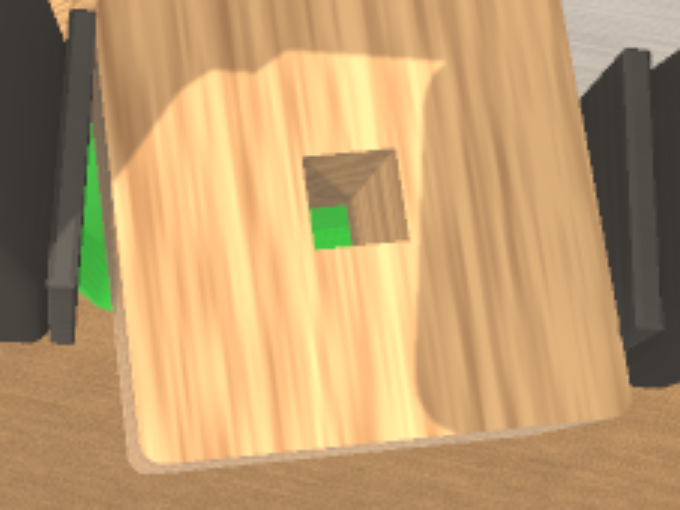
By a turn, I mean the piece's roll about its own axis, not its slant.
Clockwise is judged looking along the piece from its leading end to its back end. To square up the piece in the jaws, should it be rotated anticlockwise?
Yes

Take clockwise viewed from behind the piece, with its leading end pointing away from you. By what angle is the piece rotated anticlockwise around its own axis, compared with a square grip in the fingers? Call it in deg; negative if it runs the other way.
+10

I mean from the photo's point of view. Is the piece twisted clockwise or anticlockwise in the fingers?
Anticlockwise
